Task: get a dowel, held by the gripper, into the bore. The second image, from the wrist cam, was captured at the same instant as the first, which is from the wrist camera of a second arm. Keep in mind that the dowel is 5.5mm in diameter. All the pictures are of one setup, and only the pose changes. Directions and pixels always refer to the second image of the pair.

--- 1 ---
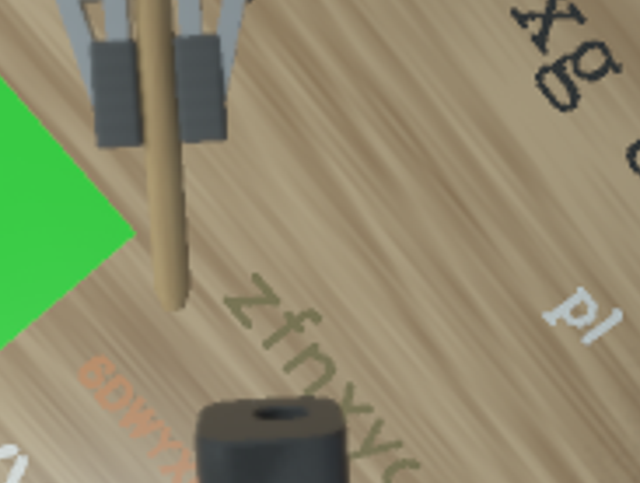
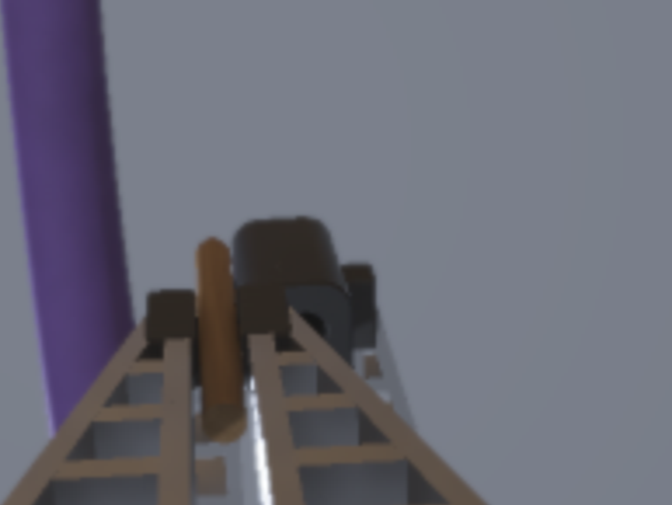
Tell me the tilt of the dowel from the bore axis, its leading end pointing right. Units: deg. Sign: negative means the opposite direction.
0

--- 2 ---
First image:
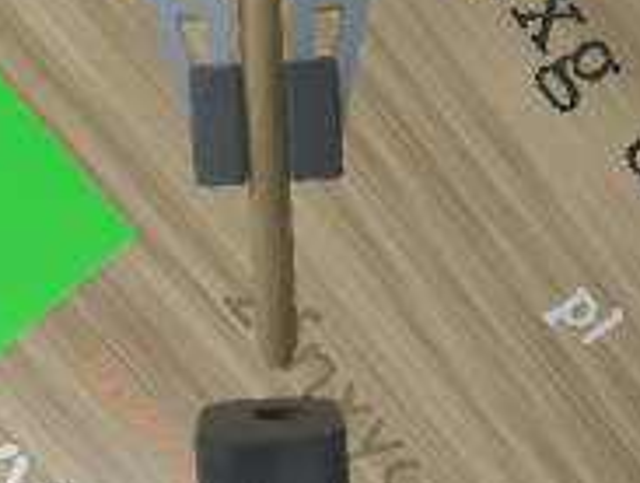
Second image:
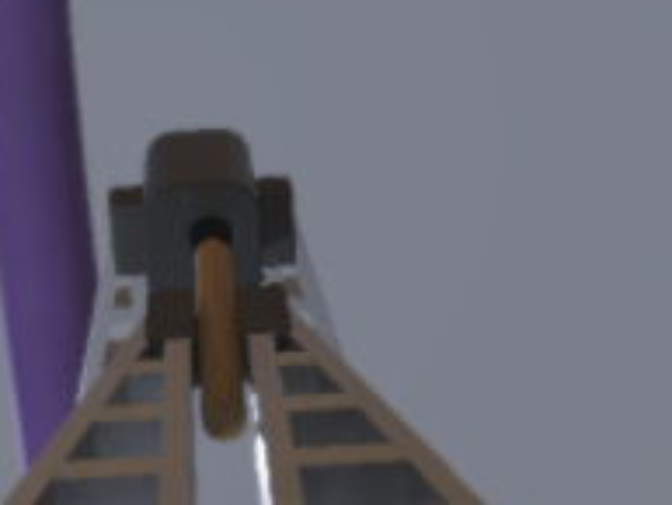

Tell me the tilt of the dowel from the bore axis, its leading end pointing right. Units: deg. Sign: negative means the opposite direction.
0
